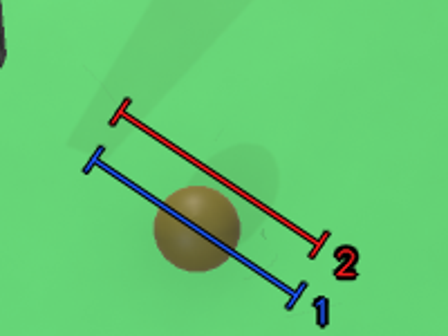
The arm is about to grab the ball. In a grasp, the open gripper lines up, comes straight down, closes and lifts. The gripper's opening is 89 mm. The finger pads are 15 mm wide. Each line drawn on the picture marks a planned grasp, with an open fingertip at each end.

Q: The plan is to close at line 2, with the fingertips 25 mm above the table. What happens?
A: It slips out as the fingers close.
